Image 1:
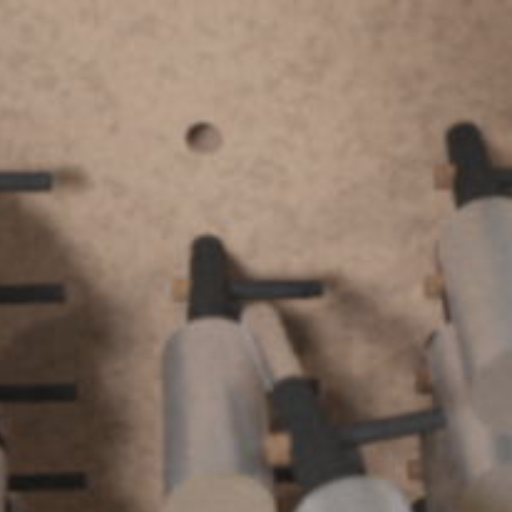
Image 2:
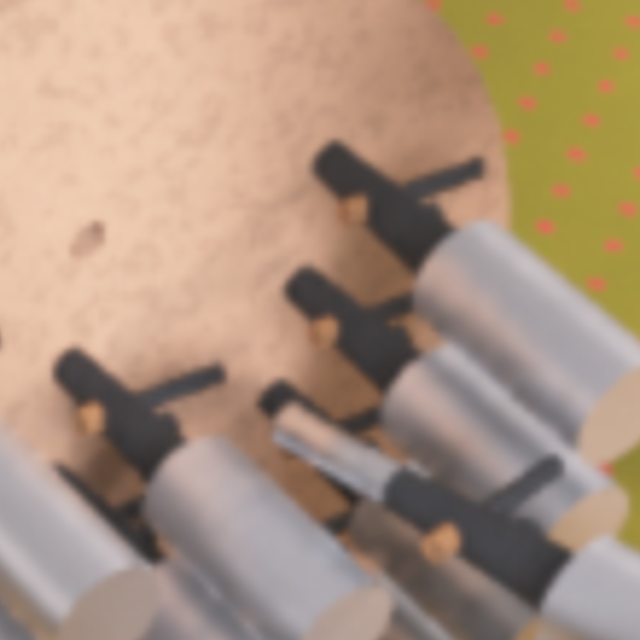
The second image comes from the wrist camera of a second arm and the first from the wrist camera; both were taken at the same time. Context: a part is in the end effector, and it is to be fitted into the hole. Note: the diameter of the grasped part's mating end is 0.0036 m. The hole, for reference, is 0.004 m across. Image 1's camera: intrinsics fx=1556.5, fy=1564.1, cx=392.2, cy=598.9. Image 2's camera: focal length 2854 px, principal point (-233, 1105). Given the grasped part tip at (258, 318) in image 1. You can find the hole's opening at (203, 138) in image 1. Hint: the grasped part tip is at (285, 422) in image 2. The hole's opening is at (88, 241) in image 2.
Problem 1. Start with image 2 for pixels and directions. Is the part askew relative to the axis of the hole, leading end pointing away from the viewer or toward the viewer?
Toward
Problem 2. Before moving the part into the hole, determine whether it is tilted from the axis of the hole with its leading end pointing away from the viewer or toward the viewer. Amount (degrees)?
4 deg toward
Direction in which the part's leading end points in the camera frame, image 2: [-0.67, -0.56, 0.49]
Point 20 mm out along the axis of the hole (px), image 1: (208, 250)
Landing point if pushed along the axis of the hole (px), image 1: (247, 175)
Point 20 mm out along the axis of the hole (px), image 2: (218, 364)
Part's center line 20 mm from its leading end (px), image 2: (462, 526)
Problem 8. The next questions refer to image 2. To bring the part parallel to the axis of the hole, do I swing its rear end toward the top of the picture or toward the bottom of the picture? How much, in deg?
11 deg down
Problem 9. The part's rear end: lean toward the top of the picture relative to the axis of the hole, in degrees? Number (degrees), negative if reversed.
11
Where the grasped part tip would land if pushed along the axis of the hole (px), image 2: (121, 268)
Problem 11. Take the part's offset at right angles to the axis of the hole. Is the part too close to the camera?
No.
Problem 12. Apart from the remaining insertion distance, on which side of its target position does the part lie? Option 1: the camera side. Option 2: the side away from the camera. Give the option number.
2
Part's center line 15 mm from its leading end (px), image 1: (296, 408)
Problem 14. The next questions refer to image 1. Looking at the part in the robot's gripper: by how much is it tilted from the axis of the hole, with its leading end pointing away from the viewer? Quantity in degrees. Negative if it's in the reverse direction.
4
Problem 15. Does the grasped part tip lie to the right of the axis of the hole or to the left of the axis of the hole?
Right
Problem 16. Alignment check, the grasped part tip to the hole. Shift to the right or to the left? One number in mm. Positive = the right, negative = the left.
-4.4
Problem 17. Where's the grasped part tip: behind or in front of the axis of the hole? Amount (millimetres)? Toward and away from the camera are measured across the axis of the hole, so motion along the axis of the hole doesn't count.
4.6 mm behind
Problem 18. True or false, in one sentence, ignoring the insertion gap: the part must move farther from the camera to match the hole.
False, it must not move farther from the camera.
